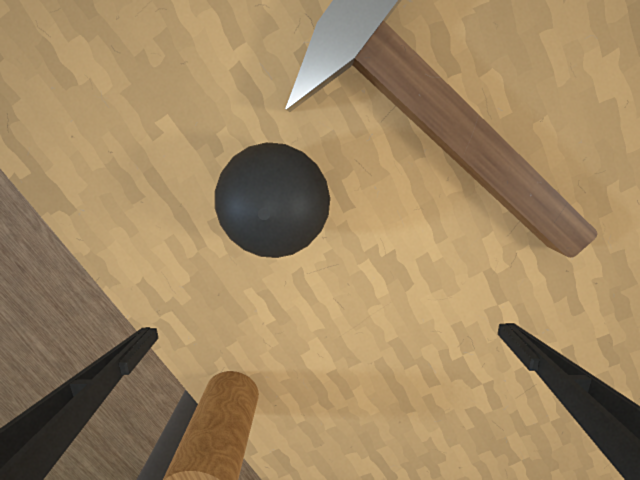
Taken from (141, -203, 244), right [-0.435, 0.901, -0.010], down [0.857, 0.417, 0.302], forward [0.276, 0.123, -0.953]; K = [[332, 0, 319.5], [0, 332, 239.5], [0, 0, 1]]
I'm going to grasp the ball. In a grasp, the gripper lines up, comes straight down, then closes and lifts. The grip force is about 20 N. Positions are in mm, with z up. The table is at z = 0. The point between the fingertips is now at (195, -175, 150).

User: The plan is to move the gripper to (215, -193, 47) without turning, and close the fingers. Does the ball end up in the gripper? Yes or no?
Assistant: No
